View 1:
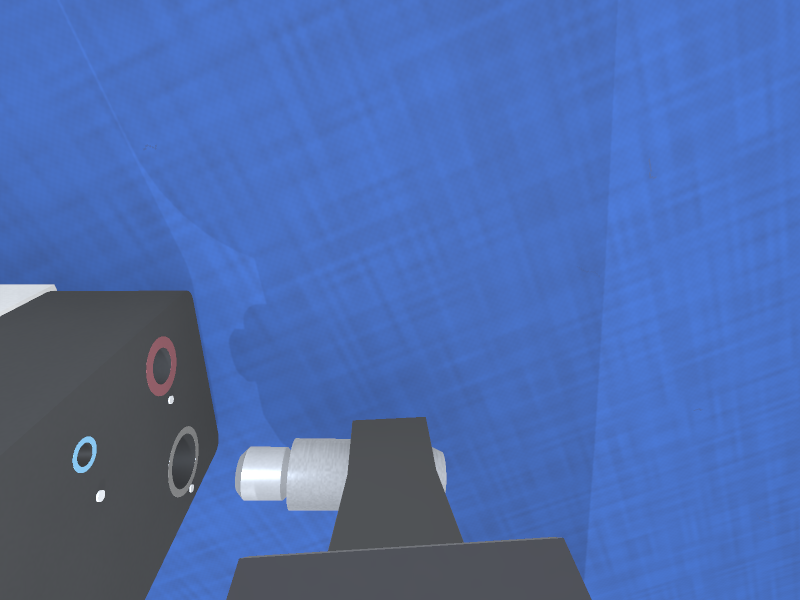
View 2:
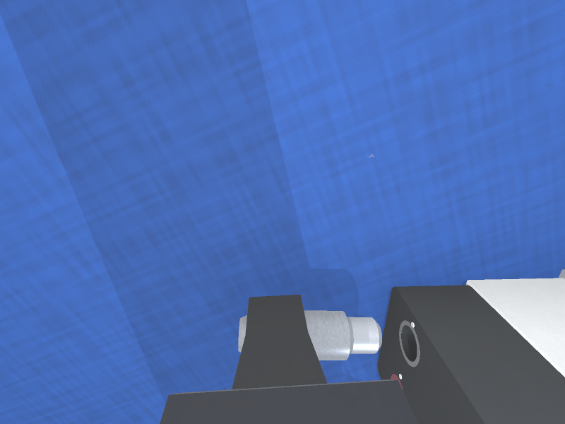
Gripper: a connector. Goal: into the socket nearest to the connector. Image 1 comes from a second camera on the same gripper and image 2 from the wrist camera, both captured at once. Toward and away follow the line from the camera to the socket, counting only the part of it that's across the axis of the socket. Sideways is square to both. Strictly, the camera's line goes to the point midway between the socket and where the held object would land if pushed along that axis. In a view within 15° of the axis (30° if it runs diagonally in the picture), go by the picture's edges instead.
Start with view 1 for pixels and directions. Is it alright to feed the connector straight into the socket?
No. Swing the connector's tail end 2° toward the top of the picture, pivoting on its leading end. Move the connector 3.4 mm toward the top of the picture and 3.4 mm toward the viewer. Then guide it straight in.
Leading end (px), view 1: (240, 472)
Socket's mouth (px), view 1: (184, 460)
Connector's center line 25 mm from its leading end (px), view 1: (333, 473)
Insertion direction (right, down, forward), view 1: [-1.00, 0.01, -0.06]
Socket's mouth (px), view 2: (408, 343)
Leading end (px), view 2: (377, 335)
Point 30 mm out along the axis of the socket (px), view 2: (337, 345)
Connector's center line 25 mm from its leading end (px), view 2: (316, 334)
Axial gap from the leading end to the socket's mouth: 13.9 mm
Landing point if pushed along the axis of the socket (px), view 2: (410, 334)
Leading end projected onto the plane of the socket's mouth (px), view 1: (187, 474)

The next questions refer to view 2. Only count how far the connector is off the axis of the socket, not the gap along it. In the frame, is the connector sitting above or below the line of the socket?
Above

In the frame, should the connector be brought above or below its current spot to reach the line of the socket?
Below
